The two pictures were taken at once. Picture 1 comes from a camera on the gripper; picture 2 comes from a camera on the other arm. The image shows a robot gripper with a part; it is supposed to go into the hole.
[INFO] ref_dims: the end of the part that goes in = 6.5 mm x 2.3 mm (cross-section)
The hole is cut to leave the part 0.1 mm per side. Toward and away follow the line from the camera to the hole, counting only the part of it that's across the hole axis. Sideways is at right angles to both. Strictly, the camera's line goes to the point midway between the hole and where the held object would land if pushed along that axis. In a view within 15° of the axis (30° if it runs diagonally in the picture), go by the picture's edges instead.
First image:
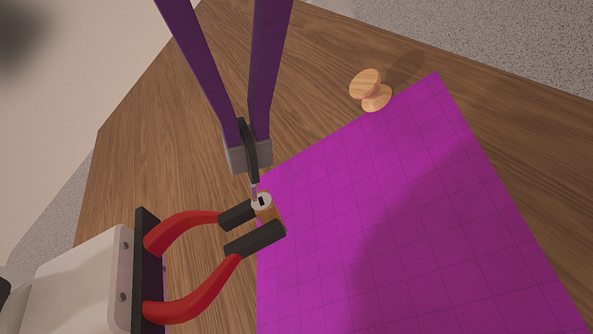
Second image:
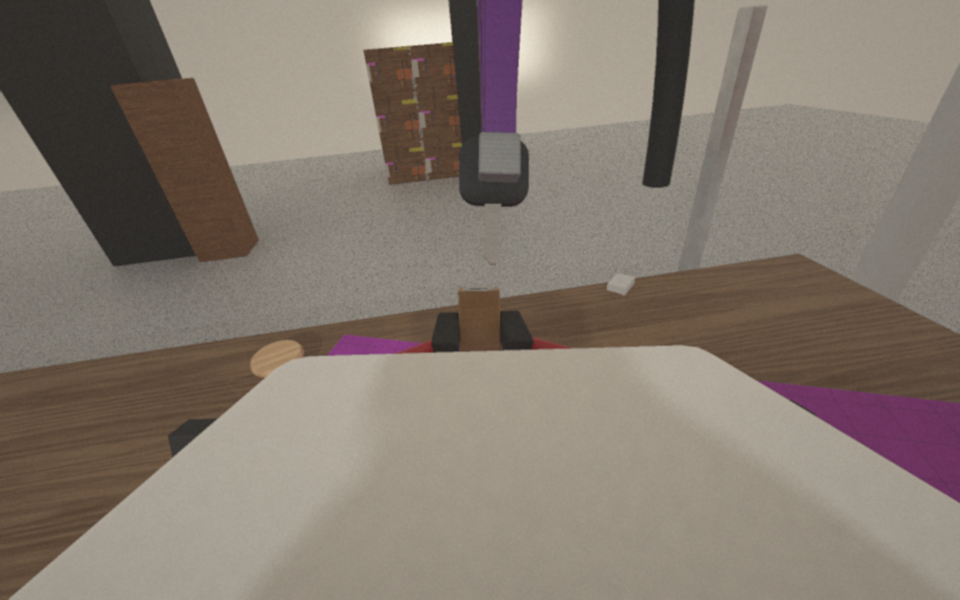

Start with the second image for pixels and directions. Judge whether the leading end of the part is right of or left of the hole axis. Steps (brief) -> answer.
Leading end at (493, 264), hole at (478, 288)
Gap along the axis ≈ 9.1 mm
Pushed straight in, it lands at (493, 289)
Its miss has a component of 14.9 px right
Scale that way ≈ 2.68 px/mm
Offset = 14.9 / 2.68 = 5.6 mm
Answer: right
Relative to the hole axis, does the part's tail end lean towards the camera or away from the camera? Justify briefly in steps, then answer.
If it were straight, the part would be seen about 86° from end-on
It's seen about 102° from end-on
Its tail end leans 102 - 86 = 16° away from the camera, so its leading end points towards the camera
Answer: away
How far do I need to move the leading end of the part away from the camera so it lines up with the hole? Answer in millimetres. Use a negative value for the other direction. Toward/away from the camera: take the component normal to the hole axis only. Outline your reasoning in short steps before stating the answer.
The second image: leading end at (493, 264), hole at (478, 288)
The first image: leading end at (254, 200), hole at (261, 201)
Let g be the gap along the axis, d the offset away from the second image's camera, and s the offset to the right in the second image
s ≈ 5.5 mm
In the second image it looks 8.8 mm out along the axis: 0.99 g + 0.13 d = 8.8
In the first image it looks -2.7 mm across the axis (right is positive): 0.98 d - 0.2 s = -2.7
Solving: g = 9.1 mm, d = -1.6 mm
Answer: 1.6
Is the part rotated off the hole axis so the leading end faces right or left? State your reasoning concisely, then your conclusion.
Leading end at (493, 264)
30 mm back along its center line: (493, 186)
If it were straight, that would be at (491, 180)
The difference has a component of 2.6 px right
At about 2.74 px/mm, that's 2.6 / 2.74 = 0.9 mm
Its tail end leans asin(0.9 / 30) = 2° that way, so its leading end points left
Answer: left
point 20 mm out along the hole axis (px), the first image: (248, 179)
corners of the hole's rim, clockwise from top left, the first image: (257, 197), (261, 196), (264, 204), (260, 206)
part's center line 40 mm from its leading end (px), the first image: (246, 143)
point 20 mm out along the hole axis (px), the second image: (477, 234)
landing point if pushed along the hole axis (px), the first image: (260, 209)
